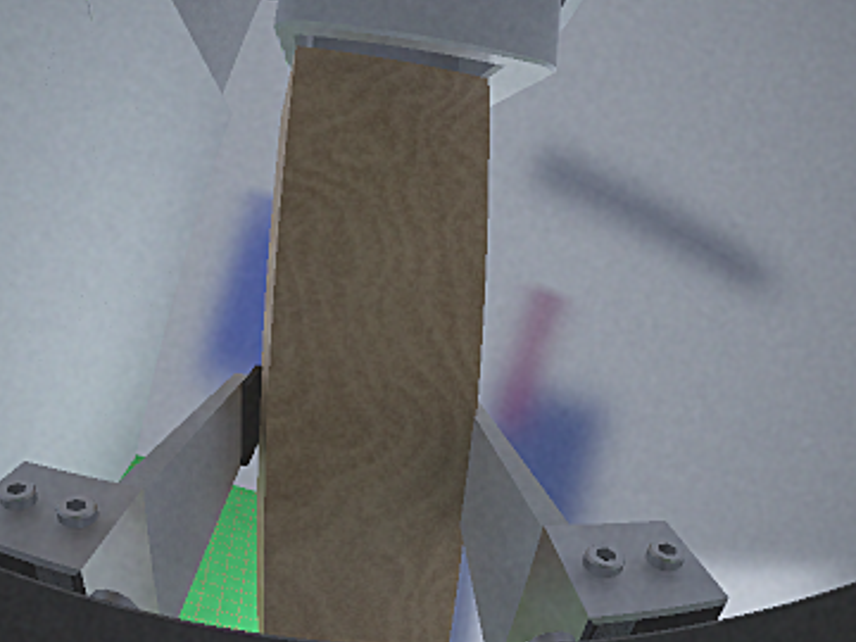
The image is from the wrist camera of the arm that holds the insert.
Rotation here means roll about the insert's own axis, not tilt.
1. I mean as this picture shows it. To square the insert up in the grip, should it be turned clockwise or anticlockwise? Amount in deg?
12° anticlockwise
